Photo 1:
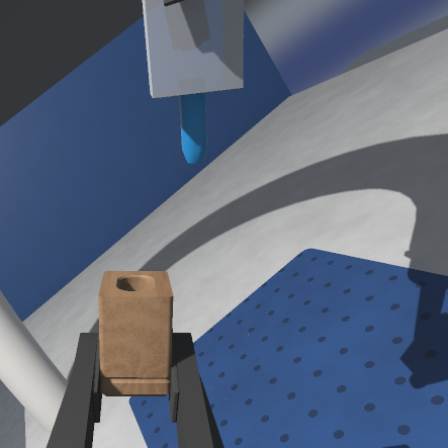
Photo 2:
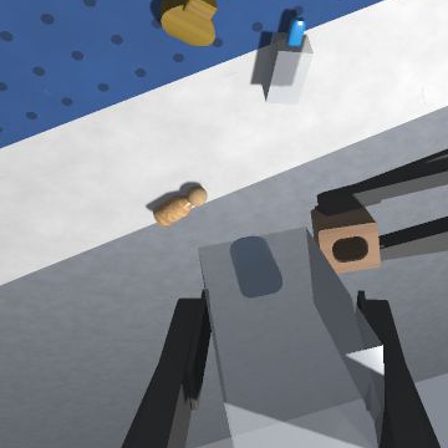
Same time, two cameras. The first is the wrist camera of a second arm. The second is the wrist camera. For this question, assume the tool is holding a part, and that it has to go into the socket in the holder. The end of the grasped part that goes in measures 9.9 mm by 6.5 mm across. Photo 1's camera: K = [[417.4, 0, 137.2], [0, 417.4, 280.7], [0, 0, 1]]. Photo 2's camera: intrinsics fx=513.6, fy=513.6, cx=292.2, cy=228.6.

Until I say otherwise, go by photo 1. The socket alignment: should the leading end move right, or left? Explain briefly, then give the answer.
Leading end at x=194, y=160, socket at x=135, y=282
Gap along the axis ≈ 26.0 mm
Pushed straight in, it lands at x=191, y=251
Its miss has a component of 53.4 px right
Scale that way ≈ 3.8 px/mm
Offset = 53.4 / 3.8 = 14.1 mm
Answer: Left
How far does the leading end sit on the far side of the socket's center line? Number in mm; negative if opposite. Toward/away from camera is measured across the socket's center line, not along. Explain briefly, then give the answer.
Photo 1: leading end at x=194, y=160, socket at x=135, y=282
Photo 2: leading end at x=247, y=244, socket at x=349, y=249
Let g be the gap along the axis, d the offset away from photo 1's camera, and s the offset to the right in photo 1
s ≈ 14.0 mm
In photo 1 it looks 34.2 mm out along the axis: 0.95 g + 0.31 d - 0.02 s = 34.2
In photo 2 it looks -23.8 mm across the axis (right is positive): -0.92 d + 0.39 s = -23.8
Solving: g = 25.9 mm, d = 31.8 mm
Answer: +31.8
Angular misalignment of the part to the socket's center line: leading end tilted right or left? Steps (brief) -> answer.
Leading end at x=194, y=160
30 mm back along its center line: x=189, y=37
If it were straight, that would be at x=200, y=40
The difference has a component of 11.9 px left
At about 3.97 px/mm, that's 11.9 / 3.97 = 3.0 mm
Its back end leans asin(3.0 / 30) = 6° that way, so its leading end points right
Answer: Right
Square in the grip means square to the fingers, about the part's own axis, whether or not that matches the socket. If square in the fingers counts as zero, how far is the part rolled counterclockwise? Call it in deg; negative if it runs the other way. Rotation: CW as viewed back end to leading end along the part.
+7
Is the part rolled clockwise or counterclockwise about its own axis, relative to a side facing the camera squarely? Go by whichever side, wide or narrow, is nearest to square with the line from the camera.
Counterclockwise
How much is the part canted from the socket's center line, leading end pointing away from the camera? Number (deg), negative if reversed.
+9
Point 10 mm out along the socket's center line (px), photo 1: x=135, y=239
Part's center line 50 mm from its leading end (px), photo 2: x=290, y=365
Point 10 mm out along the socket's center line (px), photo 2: x=355, y=261
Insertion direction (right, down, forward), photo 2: [-0.07, -0.32, 0.94]
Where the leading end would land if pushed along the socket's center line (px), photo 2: x=248, y=214
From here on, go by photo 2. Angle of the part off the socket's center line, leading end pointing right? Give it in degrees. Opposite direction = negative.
-8
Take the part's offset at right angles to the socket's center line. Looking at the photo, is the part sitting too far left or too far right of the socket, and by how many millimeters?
Too far left, 28.6 mm
